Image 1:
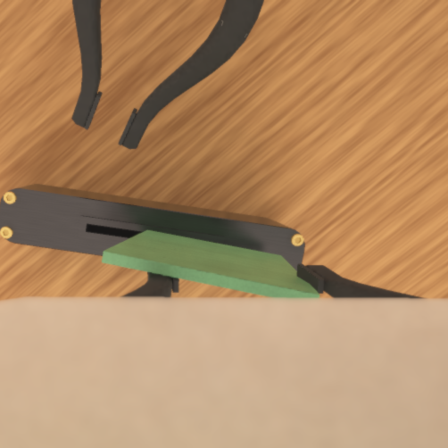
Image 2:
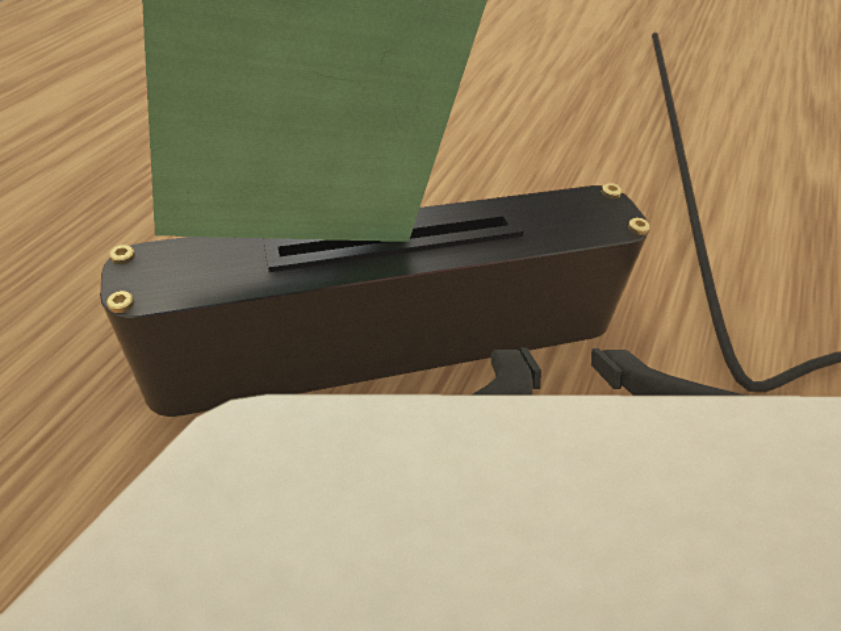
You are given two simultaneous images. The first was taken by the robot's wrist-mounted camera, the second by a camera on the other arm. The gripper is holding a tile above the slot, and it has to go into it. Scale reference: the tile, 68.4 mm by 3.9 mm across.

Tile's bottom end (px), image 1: [212, 246]
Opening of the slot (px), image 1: [151, 237]
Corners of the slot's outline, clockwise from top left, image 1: [86, 223], [217, 242], [215, 250], [85, 231]
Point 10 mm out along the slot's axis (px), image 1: [151, 240]
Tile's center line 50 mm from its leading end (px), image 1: [209, 259]
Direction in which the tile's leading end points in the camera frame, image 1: [0.18, -0.10, 0.98]
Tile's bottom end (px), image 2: [289, 234]
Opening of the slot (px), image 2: [397, 235]
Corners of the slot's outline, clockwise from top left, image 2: [277, 246], [503, 216], [508, 225], [279, 257]
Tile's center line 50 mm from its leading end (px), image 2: [314, 64]
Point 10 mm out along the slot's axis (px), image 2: [398, 208]
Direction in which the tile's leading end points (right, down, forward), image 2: [-0.25, 0.66, 0.71]
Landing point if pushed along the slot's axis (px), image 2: [291, 252]
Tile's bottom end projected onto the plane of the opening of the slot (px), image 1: [209, 243]
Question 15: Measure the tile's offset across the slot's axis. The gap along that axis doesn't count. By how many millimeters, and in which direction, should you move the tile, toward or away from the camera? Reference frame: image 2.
6.5 mm away from the camera
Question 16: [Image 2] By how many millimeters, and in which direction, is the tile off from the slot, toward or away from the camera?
6.5 mm toward the camera
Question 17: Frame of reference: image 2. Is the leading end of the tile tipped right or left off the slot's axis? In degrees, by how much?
Left, 11°
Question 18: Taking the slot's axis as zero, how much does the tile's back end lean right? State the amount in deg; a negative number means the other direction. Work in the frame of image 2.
11
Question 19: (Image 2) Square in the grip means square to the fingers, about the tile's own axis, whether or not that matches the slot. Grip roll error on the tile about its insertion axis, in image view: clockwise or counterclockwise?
clockwise
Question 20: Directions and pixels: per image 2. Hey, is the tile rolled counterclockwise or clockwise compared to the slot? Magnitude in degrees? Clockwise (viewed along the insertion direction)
Clockwise, 1°
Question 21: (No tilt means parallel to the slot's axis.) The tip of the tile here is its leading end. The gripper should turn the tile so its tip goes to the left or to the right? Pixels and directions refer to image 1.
So the tip goes to the left.
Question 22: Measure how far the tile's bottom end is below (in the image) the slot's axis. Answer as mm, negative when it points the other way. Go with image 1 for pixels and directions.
3.4
